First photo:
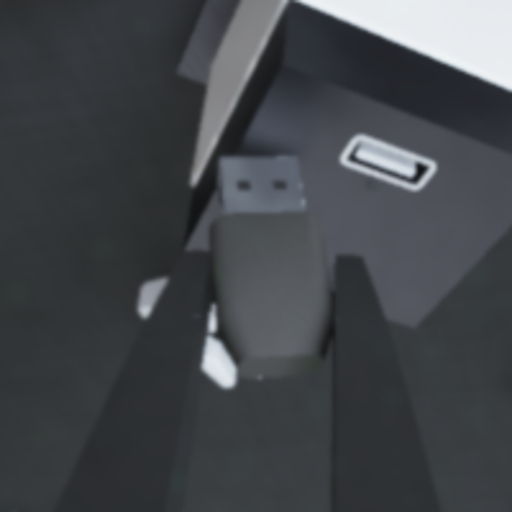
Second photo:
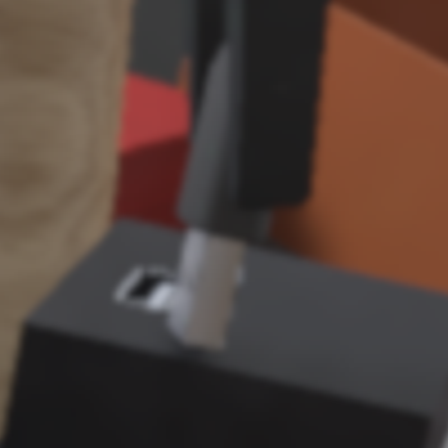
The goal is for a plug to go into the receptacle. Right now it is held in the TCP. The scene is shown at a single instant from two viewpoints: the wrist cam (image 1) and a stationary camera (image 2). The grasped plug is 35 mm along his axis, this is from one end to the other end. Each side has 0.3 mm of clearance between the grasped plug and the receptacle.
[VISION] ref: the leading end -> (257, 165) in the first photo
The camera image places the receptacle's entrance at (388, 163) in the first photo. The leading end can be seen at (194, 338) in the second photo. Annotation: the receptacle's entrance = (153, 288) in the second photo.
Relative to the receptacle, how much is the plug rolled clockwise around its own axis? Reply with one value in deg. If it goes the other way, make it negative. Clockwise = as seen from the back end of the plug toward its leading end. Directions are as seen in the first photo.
-18
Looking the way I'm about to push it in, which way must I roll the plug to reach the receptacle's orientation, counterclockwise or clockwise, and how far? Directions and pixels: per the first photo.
Clockwise, 18°.
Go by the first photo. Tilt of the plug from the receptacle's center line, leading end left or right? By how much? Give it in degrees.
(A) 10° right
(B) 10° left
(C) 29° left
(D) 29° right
B
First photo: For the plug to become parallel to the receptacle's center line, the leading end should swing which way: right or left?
right
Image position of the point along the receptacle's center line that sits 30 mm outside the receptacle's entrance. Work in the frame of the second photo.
(201, 36)
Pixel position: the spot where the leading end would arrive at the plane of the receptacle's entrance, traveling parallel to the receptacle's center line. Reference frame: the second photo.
(192, 349)
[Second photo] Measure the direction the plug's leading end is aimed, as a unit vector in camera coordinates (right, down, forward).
[-0.23, 0.97, -0.01]
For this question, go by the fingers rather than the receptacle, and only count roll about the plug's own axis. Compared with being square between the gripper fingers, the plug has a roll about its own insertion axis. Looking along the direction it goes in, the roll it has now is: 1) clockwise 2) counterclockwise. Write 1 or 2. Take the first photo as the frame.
1
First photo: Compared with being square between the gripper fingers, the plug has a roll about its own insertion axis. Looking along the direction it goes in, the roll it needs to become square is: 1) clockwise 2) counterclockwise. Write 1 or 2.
2
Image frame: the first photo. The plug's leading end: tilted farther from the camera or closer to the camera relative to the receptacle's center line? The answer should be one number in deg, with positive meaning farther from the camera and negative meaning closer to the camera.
-5
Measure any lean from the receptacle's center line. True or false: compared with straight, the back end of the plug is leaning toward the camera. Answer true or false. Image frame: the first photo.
false
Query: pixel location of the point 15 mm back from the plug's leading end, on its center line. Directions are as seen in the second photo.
(226, 203)
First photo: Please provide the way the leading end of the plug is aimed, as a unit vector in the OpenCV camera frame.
[-0.14, -0.83, 0.54]
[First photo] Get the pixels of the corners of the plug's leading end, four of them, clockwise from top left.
(217, 156), (297, 155), (295, 174), (217, 176)
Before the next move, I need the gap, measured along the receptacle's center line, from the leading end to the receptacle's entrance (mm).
1.3 mm
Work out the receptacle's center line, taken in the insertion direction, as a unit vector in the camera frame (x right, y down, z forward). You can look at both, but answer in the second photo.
[-0.20, 0.96, 0.18]
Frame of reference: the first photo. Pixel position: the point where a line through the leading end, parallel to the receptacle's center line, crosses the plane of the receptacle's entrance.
(258, 160)
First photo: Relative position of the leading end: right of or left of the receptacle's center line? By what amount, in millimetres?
left, 19.9 mm
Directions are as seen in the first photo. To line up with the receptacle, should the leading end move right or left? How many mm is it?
right, 19.9 mm
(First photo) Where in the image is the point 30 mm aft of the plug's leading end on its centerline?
(277, 336)
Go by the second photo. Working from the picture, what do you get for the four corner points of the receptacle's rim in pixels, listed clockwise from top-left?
(144, 269), (186, 279), (163, 308), (119, 298)
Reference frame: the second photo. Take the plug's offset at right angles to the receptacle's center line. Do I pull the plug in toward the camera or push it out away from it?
Push it out away from the camera, 19.2 mm.
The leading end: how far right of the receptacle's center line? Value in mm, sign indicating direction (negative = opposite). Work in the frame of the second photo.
5.4
